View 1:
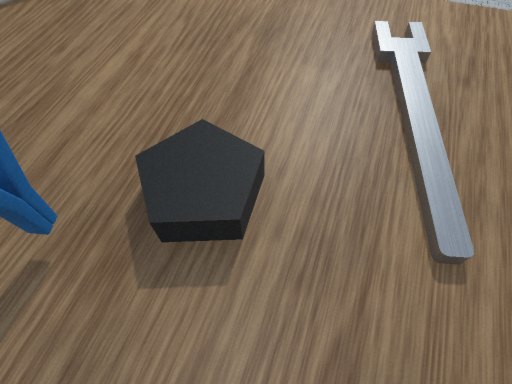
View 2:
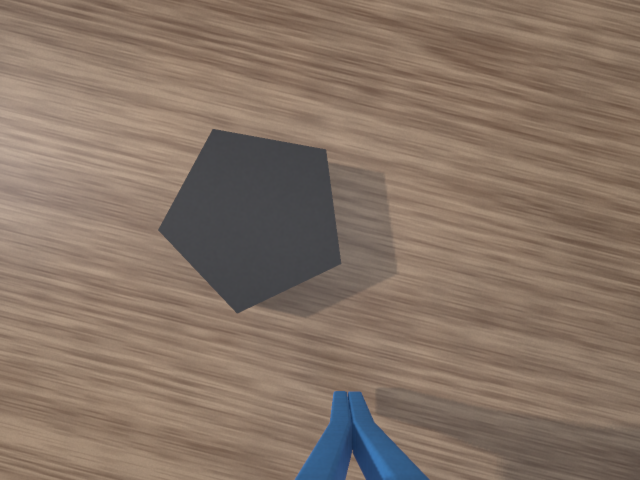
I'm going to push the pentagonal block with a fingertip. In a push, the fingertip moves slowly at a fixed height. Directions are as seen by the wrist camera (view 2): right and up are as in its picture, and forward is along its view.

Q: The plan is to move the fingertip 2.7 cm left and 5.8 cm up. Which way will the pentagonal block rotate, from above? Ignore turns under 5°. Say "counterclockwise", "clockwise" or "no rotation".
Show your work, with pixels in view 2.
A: The push goes from [347, 406] to [280, 262].
In view 2, it goes mostly up.
The center of mass is at [259, 218].
The push's line passes through the center of mass.
Pushing up, through the center of mass, slides it with almost no turn.
Answer: no rotation

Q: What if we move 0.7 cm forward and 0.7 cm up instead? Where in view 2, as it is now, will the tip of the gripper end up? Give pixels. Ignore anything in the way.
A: [346, 382]
